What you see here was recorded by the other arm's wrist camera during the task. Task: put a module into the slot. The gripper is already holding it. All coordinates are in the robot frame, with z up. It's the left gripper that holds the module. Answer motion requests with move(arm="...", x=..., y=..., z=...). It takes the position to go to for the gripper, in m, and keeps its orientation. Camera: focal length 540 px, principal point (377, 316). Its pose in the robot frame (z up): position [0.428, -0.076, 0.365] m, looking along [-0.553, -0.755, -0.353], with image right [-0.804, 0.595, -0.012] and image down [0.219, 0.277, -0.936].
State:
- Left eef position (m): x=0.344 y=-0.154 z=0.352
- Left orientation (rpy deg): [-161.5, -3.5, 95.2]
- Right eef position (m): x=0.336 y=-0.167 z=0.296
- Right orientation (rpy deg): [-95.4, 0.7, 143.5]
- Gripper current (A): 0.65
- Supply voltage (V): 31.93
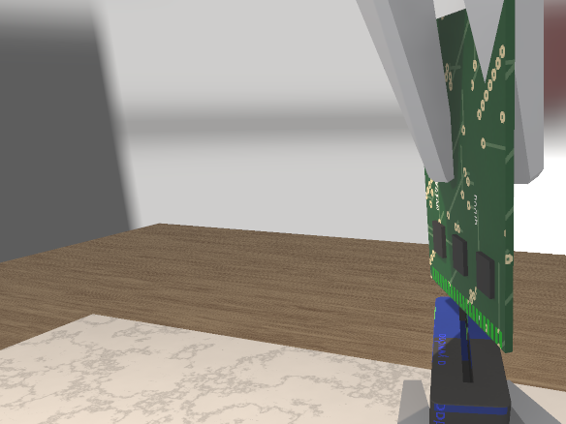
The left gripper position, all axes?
x=0.344 y=-0.154 z=0.352
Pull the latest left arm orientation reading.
[-161.5, -3.5, 95.2]
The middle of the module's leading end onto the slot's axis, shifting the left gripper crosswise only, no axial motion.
move(arm="left", x=0.341, y=-0.156, z=0.352)
